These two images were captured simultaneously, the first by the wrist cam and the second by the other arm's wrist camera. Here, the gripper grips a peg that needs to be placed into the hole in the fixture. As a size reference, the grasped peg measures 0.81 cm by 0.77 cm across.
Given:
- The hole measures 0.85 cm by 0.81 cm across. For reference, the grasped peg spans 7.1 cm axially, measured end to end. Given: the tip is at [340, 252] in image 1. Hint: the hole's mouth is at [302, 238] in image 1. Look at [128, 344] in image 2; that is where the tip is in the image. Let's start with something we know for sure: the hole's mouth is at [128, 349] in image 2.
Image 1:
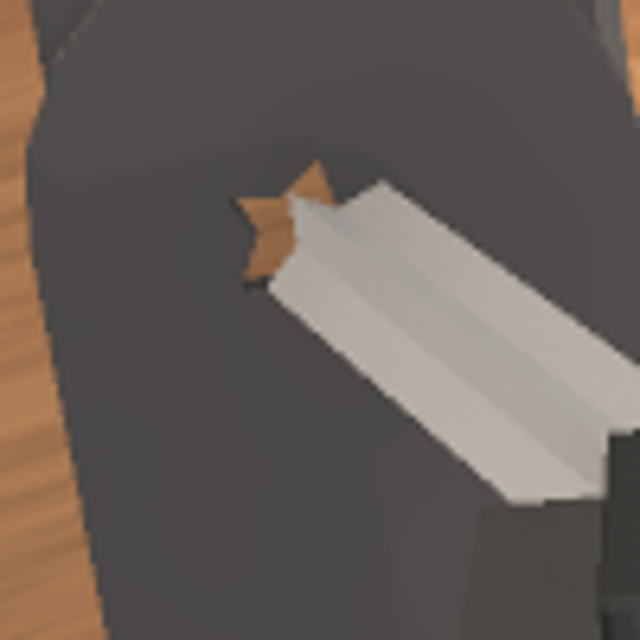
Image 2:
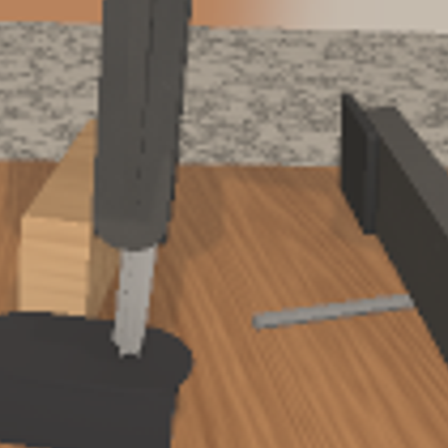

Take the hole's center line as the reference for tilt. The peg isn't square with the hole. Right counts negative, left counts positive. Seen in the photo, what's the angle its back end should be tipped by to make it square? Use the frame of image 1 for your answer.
21°

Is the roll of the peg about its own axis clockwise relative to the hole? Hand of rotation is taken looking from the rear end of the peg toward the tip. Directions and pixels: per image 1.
Yes

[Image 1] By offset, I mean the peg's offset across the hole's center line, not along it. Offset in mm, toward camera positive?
1 mm

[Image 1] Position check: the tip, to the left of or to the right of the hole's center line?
Right

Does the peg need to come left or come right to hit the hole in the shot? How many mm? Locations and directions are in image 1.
Left, 2 mm

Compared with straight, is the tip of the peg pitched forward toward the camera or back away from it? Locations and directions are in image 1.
The tip is pitched back away from the camera.

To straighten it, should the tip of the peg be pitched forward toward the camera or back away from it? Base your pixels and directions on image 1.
The tip should be pitched forward toward the camera.

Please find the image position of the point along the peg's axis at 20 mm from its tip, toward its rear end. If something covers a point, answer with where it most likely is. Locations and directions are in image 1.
[476, 361]

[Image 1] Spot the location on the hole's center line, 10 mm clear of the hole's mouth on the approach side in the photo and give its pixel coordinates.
[283, 315]

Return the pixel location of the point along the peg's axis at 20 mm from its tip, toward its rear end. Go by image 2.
[134, 298]

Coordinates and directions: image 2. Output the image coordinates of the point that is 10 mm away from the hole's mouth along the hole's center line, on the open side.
[131, 316]

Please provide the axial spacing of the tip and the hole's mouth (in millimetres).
3

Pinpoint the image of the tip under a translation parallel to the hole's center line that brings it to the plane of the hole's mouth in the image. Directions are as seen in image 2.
[128, 353]

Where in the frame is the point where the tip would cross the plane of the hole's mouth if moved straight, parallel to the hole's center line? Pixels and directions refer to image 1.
[344, 232]

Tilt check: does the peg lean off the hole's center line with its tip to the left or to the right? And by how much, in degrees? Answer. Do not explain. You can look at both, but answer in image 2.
2° left
